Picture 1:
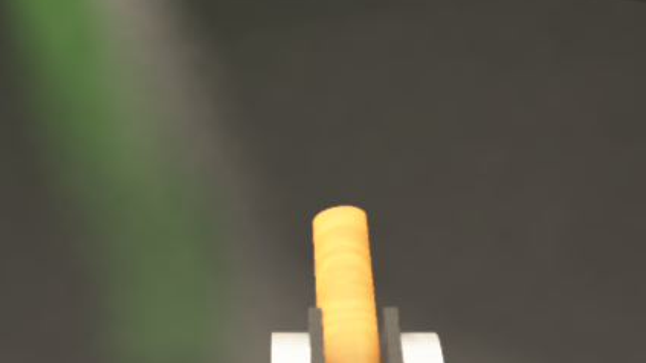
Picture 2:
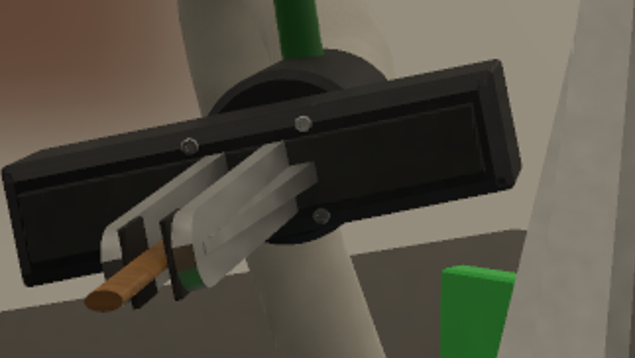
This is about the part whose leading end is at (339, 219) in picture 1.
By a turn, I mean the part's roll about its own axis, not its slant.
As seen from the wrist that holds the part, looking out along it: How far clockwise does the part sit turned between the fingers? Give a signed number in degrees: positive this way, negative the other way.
-11
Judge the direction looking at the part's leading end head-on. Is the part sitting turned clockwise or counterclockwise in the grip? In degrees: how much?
clockwise, 11°
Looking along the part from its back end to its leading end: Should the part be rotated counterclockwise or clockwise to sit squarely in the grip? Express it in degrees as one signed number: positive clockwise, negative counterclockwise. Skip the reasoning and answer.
11
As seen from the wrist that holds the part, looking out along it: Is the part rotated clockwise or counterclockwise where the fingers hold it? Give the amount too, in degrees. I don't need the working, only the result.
counterclockwise, 11°
